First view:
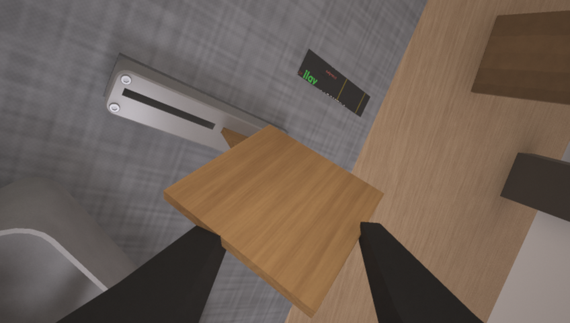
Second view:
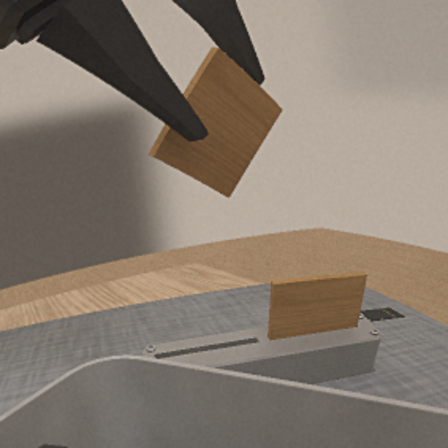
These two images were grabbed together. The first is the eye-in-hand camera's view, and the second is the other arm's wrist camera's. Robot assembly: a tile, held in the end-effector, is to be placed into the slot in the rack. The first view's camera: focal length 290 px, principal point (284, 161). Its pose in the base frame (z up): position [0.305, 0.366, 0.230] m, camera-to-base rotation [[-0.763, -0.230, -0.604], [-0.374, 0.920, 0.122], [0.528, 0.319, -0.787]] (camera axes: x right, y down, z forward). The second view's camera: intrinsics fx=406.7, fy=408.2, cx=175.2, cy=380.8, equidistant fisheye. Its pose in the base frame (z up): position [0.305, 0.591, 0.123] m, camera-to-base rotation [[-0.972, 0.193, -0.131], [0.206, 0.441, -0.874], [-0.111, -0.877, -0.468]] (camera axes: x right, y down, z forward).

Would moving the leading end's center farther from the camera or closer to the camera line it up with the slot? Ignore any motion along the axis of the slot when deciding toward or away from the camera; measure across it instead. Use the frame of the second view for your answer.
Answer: Closer
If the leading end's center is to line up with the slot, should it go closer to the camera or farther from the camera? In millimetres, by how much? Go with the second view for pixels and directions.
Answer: 19.0 mm closer
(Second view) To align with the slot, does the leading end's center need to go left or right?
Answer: Right
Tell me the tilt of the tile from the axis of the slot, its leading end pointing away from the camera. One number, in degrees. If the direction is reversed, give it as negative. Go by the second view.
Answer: -12.7
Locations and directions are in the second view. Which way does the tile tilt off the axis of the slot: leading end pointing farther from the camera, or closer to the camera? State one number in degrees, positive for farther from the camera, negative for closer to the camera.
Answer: -12.7
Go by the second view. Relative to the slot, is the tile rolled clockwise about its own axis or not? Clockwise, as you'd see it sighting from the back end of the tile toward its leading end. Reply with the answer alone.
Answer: No
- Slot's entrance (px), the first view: (173, 110)
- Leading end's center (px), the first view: (225, 155)
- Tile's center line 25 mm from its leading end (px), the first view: (274, 188)
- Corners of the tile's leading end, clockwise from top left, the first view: (162, 190), (269, 124), (267, 131), (163, 198)
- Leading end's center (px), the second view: (192, 177)
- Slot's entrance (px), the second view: (207, 348)
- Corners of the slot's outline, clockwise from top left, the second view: (154, 354), (256, 337), (259, 342), (155, 359)
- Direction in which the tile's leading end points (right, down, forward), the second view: [-0.48, 0.77, 0.43]
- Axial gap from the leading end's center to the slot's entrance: 91.6 mm
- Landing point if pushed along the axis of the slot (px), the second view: (201, 329)
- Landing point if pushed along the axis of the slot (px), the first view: (186, 85)
